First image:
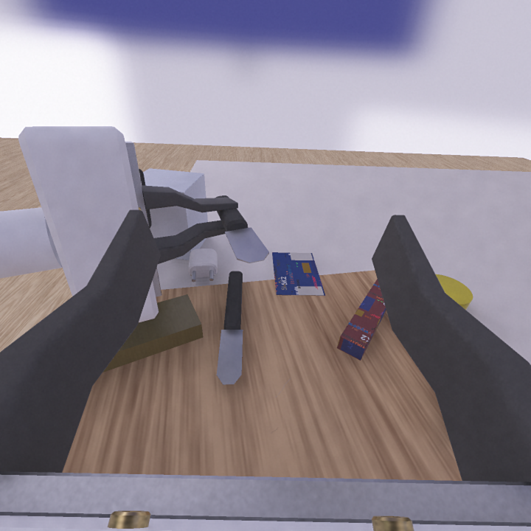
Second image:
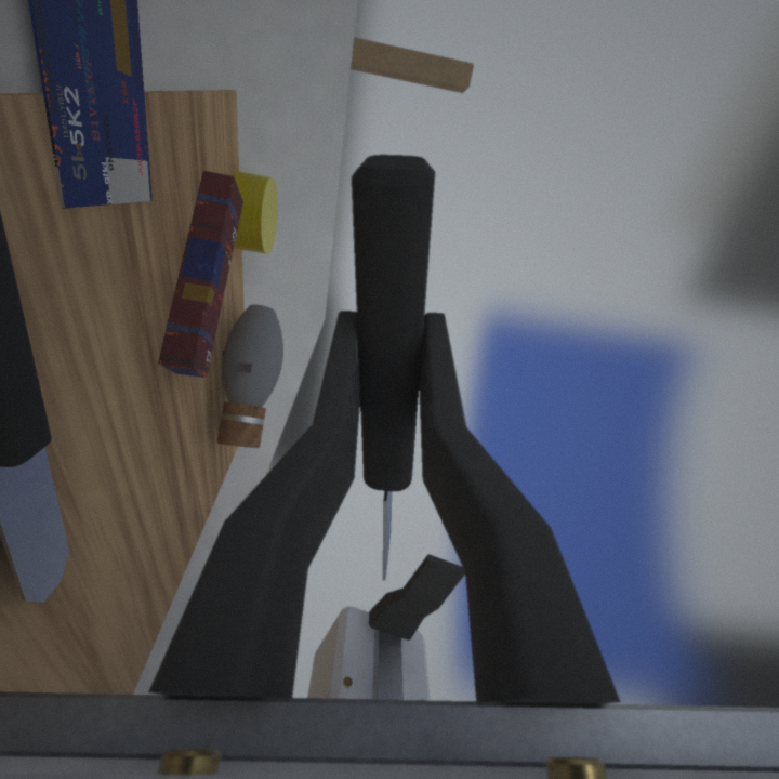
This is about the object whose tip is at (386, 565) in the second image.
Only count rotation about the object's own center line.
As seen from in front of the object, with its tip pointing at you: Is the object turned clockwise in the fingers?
No
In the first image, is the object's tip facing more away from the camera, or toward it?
Toward
